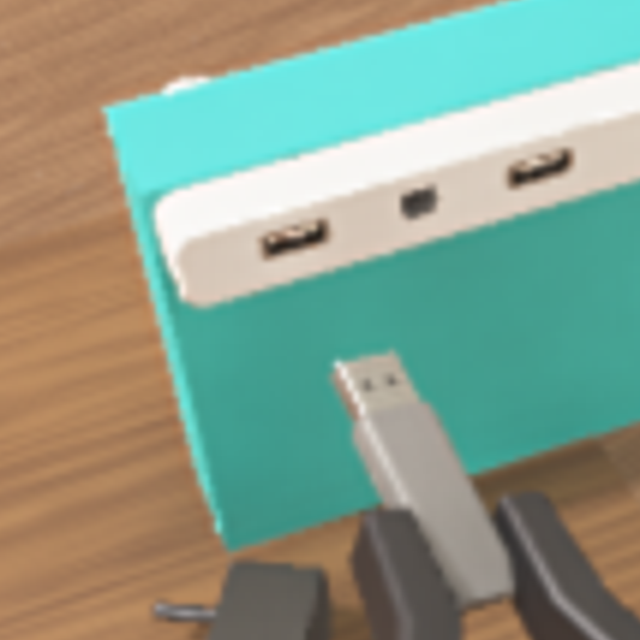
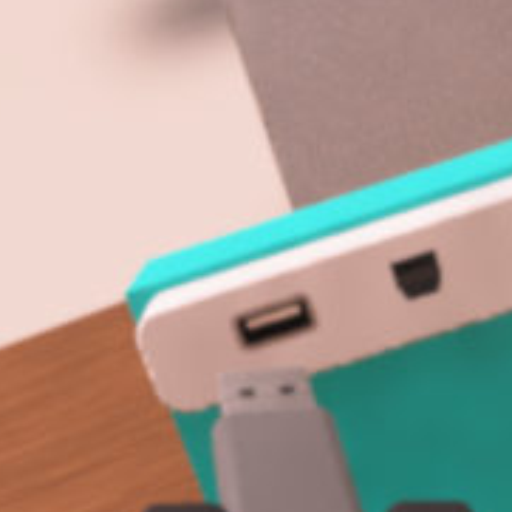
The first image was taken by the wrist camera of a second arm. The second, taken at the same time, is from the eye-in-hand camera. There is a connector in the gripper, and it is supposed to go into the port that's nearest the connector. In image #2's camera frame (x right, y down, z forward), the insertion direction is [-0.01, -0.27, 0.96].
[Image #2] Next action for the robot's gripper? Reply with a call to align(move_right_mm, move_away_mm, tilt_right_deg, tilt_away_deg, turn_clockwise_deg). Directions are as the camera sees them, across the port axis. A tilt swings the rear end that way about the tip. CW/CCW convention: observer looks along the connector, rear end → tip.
align(0.9, 2.8, -10, -13, -18)

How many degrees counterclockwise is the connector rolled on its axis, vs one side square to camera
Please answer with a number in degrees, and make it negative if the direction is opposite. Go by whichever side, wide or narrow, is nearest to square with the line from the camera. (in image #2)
-10
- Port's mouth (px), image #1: [295, 239]
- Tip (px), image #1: [362, 364]
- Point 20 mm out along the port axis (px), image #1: [326, 303]
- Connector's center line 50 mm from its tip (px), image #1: [481, 598]
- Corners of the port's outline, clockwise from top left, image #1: [263, 238], [324, 220], [326, 240], [266, 257]
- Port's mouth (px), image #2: [274, 322]
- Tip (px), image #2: [261, 382]
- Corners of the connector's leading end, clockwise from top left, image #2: [217, 371], [305, 365], [304, 392], [218, 399]
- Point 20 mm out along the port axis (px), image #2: [271, 357]
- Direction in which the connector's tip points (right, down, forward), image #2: [-0.17, -0.49, 0.86]
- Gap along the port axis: 40.5 mm
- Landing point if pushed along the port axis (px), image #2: [271, 307]
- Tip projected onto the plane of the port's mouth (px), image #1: [295, 228]

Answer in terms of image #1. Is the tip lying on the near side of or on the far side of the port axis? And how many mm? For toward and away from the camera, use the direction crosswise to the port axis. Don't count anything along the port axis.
Near side, 2.8 mm

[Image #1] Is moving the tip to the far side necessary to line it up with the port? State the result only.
Yes

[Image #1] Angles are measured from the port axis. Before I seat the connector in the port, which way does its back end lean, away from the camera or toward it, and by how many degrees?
Away from the camera, by 16 degrees.

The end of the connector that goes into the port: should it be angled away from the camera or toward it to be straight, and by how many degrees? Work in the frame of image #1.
Away from the camera, 16°
